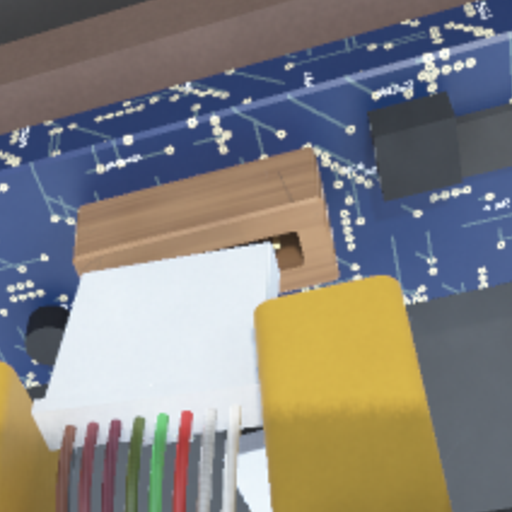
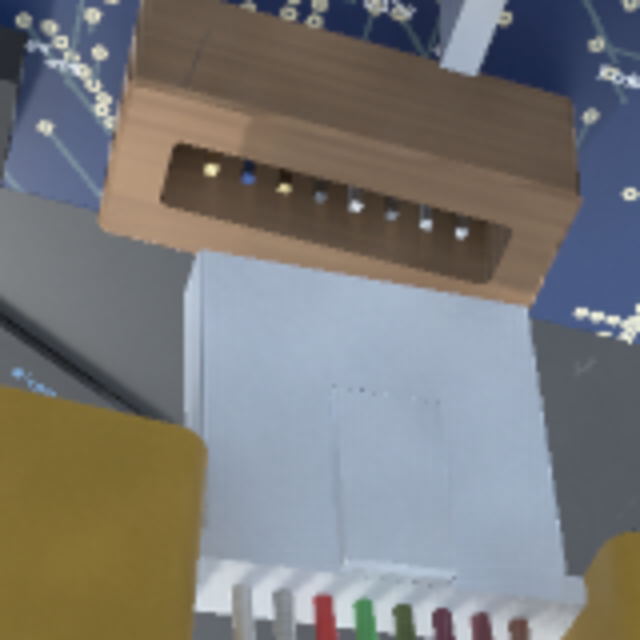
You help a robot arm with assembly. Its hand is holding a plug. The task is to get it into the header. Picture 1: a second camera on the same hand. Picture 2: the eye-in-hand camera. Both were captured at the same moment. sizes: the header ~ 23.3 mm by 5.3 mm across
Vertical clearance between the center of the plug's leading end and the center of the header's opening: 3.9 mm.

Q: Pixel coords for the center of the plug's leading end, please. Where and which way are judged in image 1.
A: [179, 274]
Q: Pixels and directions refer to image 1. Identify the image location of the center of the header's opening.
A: [206, 270]
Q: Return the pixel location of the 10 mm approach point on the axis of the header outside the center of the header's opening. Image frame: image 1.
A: [208, 324]
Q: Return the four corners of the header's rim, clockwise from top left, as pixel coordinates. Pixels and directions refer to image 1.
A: [108, 275], [297, 230], [305, 265], [122, 308]
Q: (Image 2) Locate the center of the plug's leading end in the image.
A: [357, 301]
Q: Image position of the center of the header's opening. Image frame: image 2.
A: [337, 216]
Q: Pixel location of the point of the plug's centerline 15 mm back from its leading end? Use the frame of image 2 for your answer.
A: [372, 478]
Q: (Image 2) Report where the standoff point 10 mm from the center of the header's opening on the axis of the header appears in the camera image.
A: [333, 318]
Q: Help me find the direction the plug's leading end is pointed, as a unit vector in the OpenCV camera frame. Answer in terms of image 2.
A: [-0.07, -0.86, 0.51]
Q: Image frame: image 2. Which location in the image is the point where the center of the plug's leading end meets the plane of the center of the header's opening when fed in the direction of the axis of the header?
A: [358, 263]
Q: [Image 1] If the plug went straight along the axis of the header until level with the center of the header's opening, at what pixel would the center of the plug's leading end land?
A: [179, 253]
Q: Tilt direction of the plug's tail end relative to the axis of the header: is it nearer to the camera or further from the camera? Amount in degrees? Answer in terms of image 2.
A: 5° further
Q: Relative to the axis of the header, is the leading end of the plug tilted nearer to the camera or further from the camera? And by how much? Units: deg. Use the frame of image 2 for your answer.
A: 5° nearer
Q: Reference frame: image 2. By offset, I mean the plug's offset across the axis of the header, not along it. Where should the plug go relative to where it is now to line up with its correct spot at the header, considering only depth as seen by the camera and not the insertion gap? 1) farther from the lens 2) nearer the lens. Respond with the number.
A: 2
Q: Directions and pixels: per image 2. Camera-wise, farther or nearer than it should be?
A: Farther
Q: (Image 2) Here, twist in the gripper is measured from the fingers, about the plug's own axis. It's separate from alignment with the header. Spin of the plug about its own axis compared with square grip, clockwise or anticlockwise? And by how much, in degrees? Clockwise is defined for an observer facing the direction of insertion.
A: 0°
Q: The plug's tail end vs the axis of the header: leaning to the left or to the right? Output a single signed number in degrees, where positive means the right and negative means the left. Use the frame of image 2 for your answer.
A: 5
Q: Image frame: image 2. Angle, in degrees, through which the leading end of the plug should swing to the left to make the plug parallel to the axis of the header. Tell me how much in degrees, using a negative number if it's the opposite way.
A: -5
